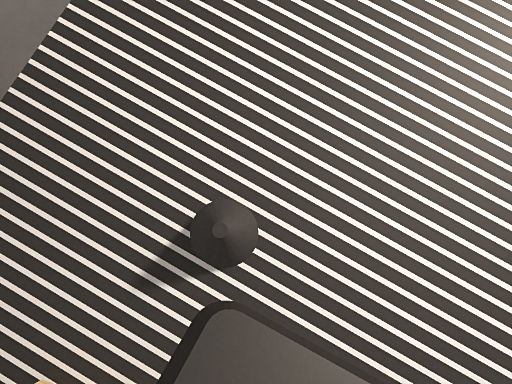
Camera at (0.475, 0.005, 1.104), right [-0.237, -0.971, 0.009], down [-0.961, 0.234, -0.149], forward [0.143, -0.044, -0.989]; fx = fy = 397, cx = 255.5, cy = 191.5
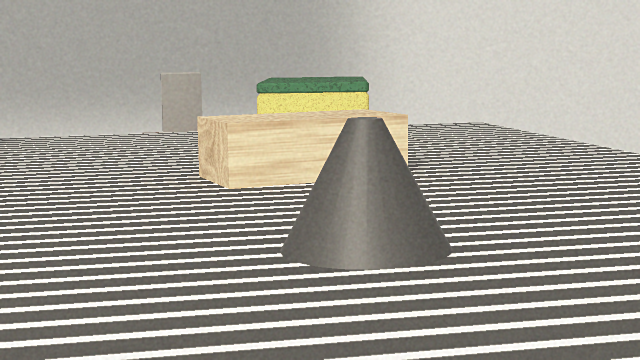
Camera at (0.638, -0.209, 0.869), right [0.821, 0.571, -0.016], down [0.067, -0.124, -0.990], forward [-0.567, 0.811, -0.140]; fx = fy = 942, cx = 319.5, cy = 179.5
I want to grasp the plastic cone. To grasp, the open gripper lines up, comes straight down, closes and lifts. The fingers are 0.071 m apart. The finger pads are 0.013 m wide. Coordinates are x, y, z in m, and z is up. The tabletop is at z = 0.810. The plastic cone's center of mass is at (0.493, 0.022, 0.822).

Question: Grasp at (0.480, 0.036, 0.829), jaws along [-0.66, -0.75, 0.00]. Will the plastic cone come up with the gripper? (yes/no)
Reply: no
